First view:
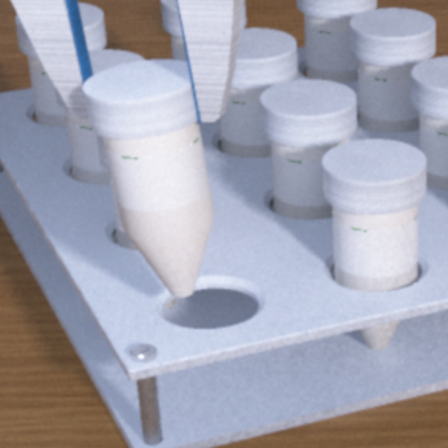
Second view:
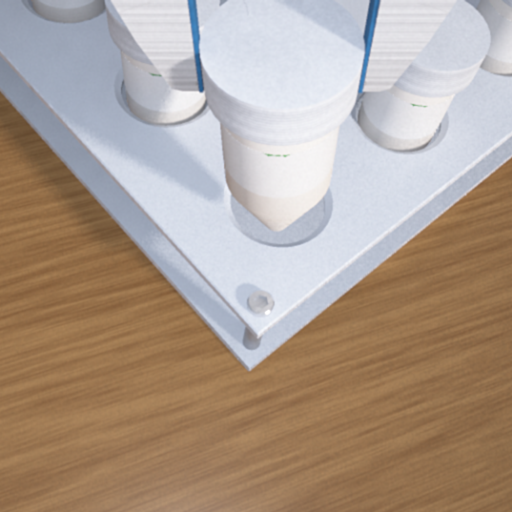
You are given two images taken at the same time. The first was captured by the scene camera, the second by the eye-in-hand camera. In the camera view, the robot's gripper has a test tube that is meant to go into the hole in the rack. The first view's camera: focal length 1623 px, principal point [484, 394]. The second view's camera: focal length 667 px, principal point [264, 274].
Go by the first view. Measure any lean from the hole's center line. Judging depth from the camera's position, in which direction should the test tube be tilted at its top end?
Toward the camera's position
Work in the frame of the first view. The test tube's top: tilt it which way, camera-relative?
Toward the camera.
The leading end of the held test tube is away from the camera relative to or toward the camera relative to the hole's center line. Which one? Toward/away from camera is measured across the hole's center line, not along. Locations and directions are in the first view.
Toward
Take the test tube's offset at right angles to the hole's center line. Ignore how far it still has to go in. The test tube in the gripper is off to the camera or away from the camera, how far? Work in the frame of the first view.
To the camera, 10 mm.
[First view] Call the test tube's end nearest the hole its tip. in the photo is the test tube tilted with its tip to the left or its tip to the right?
right
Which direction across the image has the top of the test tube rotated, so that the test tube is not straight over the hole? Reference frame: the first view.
Left
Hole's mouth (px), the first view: [210, 301]
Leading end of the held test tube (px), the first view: [182, 292]
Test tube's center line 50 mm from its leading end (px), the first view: [146, 109]
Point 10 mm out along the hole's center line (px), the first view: [207, 268]
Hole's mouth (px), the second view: [278, 199]
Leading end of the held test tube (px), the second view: [276, 221]
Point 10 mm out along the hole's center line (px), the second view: [283, 177]
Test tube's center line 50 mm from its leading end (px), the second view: [280, 76]
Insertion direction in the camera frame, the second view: [-0.10, 0.44, 0.89]
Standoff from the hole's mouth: 0.009 m
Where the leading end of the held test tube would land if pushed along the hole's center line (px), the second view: [272, 239]
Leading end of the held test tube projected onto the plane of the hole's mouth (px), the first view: [185, 322]
